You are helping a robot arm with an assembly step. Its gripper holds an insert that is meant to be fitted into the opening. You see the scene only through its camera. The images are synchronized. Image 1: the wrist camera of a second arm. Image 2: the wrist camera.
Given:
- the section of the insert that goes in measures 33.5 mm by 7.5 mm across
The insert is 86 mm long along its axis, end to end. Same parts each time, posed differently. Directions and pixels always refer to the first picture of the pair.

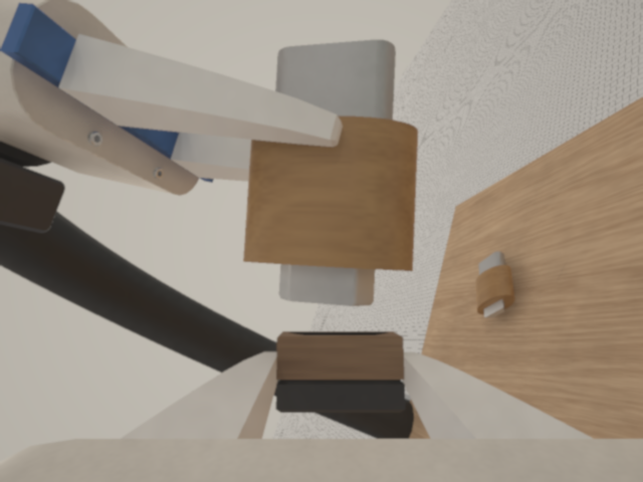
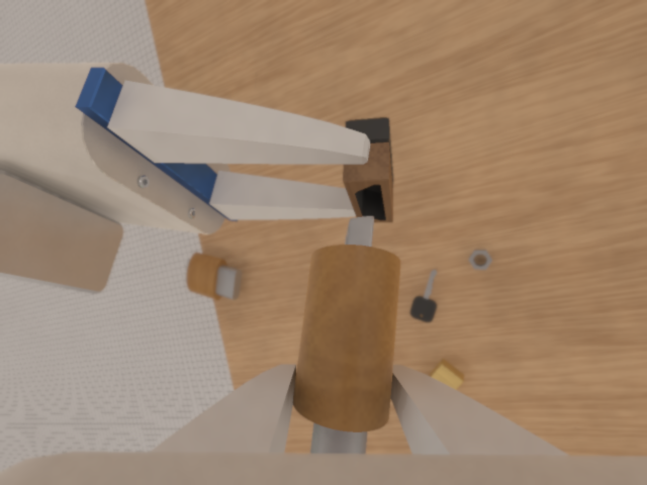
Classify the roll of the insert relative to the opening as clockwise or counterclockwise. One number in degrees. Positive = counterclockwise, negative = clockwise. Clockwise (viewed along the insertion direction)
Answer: -12
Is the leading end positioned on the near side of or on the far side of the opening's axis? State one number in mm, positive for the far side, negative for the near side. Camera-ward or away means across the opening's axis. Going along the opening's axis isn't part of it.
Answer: -4.0
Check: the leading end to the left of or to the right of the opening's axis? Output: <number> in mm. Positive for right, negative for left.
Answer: -5.5
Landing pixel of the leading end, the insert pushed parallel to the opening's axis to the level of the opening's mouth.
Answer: [322, 335]
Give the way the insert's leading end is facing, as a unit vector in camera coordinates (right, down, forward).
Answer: [-0.05, 1.00, -0.05]

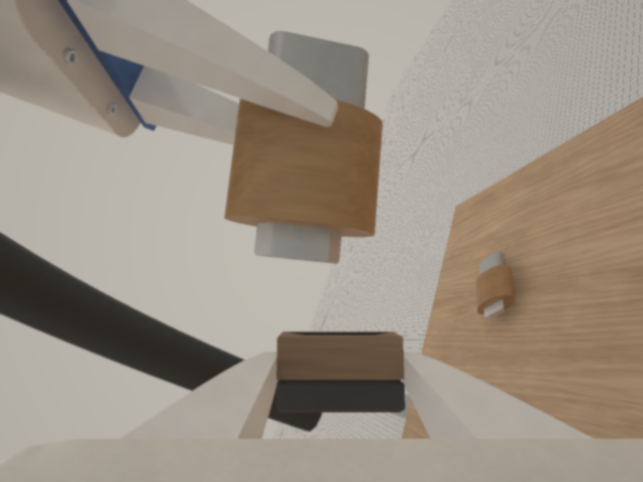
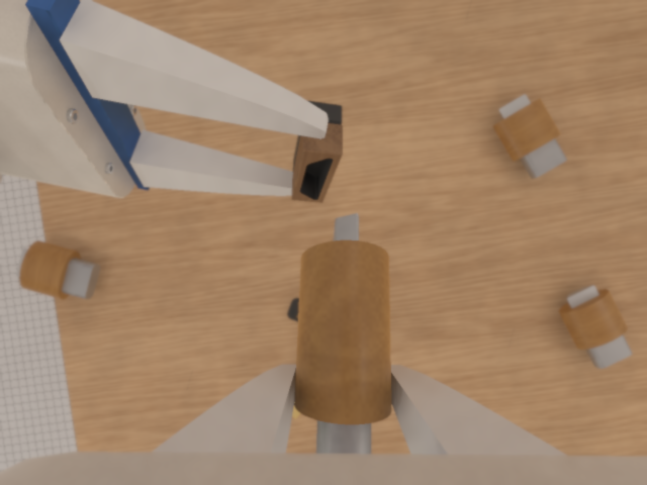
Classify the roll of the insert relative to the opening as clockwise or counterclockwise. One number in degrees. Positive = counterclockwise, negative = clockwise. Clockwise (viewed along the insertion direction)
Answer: 10
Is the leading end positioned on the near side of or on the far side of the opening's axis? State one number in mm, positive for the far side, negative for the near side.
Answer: 9.4
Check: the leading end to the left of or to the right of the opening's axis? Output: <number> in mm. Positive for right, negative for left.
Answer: -14.7
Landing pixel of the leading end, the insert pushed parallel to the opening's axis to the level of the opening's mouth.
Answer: [297, 330]
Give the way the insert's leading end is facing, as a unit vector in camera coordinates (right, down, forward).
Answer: [-0.09, 0.99, -0.13]

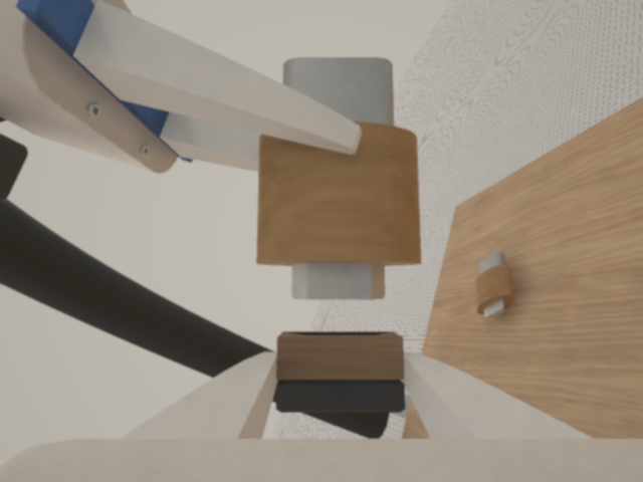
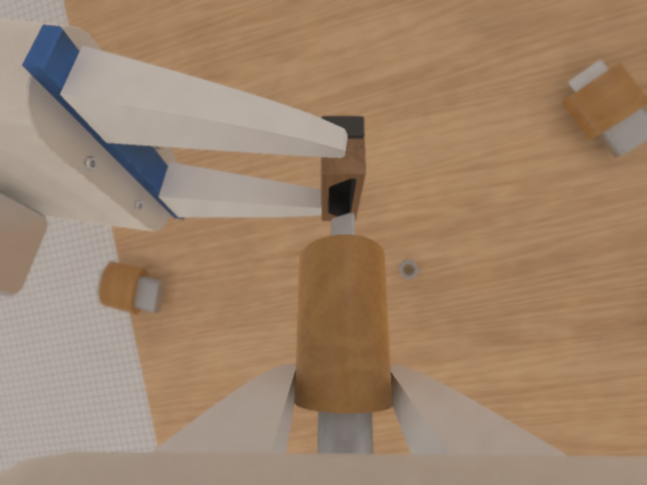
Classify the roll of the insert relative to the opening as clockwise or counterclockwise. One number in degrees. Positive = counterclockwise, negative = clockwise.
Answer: 0
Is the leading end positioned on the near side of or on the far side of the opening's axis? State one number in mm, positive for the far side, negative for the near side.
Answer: 0.0
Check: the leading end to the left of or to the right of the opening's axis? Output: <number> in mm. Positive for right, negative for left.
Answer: 0.0
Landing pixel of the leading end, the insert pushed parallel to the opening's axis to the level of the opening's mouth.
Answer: [339, 333]
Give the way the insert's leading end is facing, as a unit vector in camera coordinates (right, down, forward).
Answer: [0.00, 0.99, -0.13]
